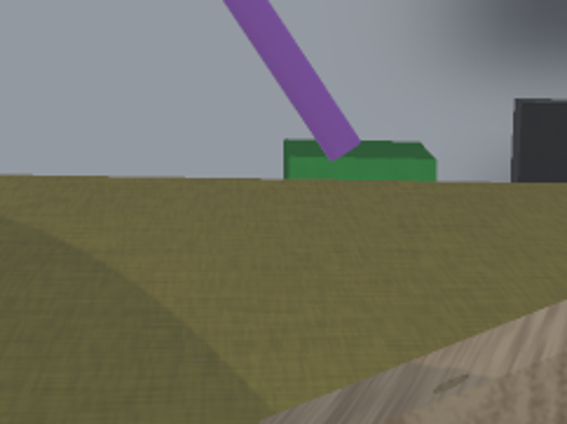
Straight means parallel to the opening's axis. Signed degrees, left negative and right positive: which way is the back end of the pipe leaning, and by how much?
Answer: -9°
